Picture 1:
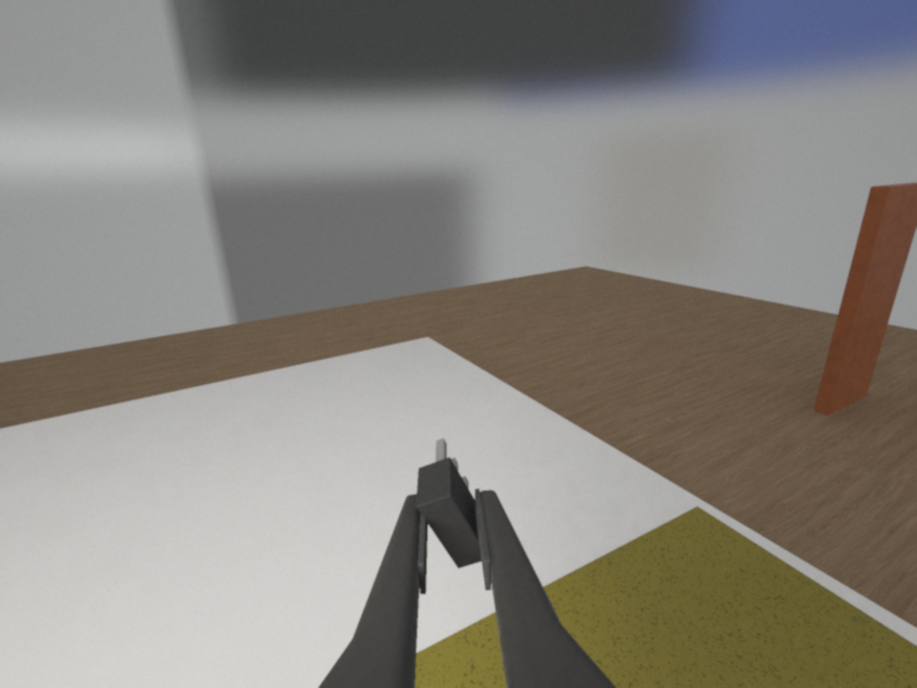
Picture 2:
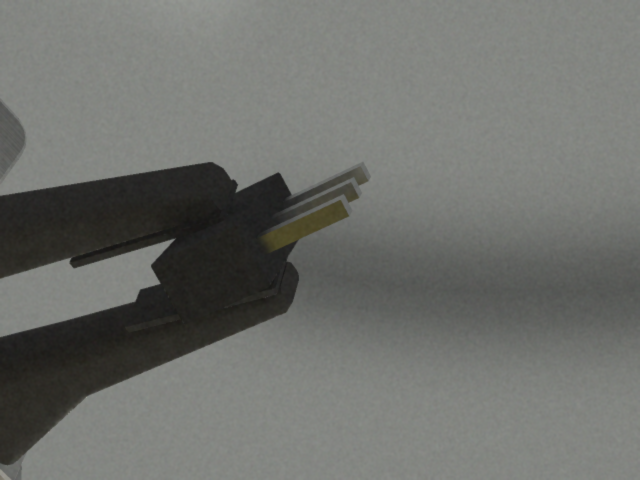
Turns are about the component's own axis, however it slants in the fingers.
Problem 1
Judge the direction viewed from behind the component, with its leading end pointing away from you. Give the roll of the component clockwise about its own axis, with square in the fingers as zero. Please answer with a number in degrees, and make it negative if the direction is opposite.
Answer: -21.9
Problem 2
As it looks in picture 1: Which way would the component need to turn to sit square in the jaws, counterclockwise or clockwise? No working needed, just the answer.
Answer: clockwise
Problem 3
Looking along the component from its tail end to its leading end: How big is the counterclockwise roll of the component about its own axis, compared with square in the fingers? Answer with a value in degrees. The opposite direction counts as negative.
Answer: 21.9
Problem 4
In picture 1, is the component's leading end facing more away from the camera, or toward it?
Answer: away
